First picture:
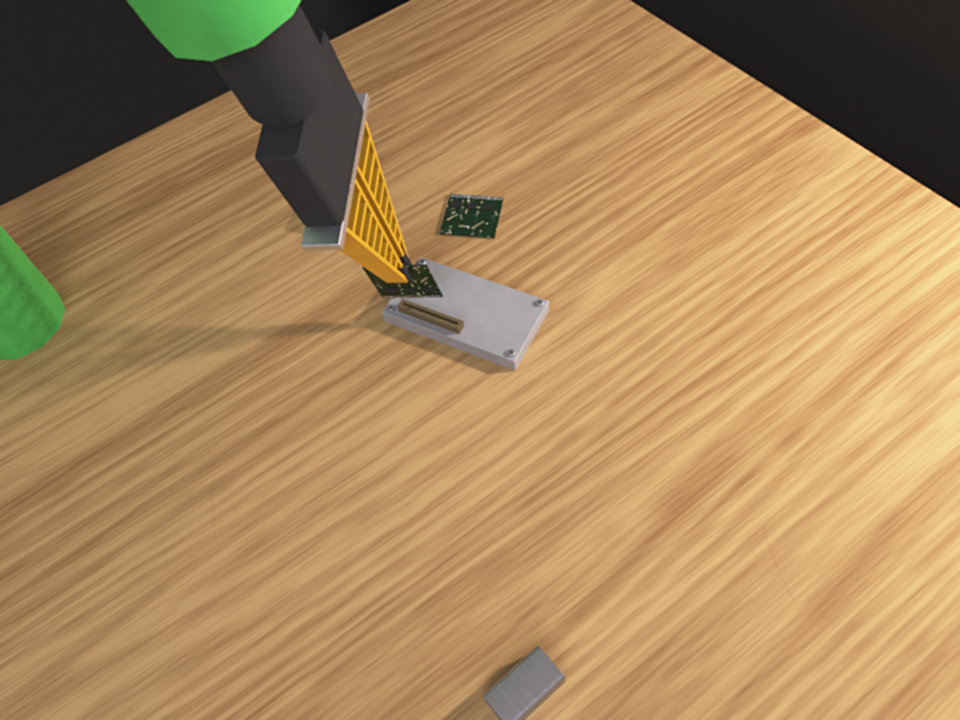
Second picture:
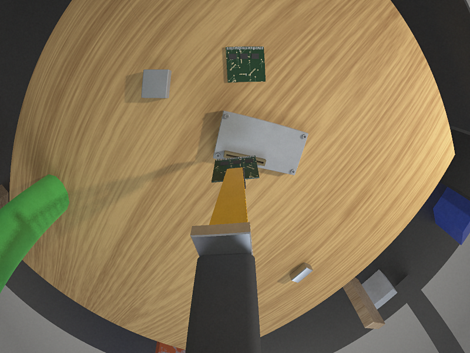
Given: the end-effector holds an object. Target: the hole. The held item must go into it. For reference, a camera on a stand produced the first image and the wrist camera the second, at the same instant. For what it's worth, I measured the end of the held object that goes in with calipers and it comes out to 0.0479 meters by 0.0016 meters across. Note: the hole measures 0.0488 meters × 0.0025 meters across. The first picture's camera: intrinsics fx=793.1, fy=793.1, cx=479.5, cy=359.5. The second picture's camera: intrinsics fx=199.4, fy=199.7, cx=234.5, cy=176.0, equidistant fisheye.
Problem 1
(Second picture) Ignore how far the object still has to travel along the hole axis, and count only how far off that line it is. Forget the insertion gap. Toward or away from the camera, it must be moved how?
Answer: Away from the camera
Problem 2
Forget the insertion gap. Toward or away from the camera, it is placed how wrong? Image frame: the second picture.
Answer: Too much toward the camera
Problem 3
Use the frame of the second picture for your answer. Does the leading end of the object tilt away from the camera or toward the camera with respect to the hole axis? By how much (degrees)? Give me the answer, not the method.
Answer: toward, 8°
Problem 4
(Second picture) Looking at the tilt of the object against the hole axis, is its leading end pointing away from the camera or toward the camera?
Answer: toward
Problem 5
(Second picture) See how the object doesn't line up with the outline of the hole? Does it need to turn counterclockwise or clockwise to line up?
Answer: clockwise
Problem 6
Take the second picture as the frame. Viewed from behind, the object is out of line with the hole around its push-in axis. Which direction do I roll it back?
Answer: Clockwise
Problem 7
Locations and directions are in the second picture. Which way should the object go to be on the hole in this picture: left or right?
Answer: right
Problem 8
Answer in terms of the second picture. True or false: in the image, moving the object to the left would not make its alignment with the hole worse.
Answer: False
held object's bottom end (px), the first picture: (412, 297)
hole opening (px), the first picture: (429, 313)
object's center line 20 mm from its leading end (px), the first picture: (405, 284)
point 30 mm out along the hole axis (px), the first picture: (424, 289)
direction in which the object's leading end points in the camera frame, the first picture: [0.20, 0.40, 0.90]
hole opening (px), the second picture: (245, 159)
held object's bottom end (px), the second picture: (235, 157)
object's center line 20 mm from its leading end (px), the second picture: (235, 166)
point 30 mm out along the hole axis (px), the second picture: (248, 167)
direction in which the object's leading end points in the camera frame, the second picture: [0.00, -0.54, 0.84]
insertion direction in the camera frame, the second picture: [-0.08, -0.38, 0.92]
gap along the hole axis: 0.0109 m
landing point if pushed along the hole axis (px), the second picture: (234, 155)
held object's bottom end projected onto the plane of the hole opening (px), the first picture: (415, 305)
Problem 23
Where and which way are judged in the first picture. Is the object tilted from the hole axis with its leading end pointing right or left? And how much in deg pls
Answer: right, 9°
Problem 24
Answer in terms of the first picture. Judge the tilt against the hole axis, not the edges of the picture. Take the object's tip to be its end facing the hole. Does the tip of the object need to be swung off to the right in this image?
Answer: No.
